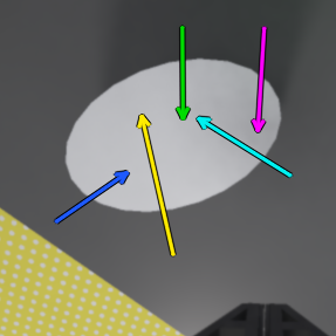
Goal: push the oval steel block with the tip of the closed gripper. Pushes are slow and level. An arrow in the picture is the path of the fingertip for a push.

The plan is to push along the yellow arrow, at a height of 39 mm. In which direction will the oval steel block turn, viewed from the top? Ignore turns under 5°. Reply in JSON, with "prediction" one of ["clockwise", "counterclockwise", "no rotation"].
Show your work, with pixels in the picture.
The push goes from (173, 254) to (141, 116).
In the picture, it goes mostly up.
The center of mass is at (180, 135). Projected to the push's height, it's at (173, 139).
The push's line passes left of the center of mass.
Pushing up, left of the center of mass, turns it clockwise.
Answer: {"prediction": "clockwise"}
